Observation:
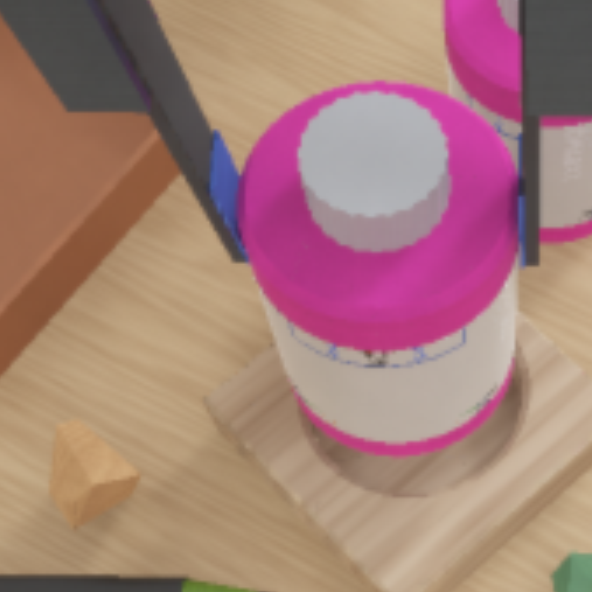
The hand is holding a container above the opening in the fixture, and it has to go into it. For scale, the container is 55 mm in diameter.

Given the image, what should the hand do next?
Move the container 1.5 mm right. Then push it straight in.
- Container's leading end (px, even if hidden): (401, 355)
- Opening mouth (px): (413, 388)
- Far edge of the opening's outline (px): (395, 294)
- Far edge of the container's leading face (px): (383, 266)
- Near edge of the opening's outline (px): (432, 488)
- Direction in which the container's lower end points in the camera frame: [-0.03, 0.36, 0.93]
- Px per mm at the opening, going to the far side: 3.5
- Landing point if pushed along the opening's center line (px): (407, 389)
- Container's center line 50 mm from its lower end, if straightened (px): (379, 244)
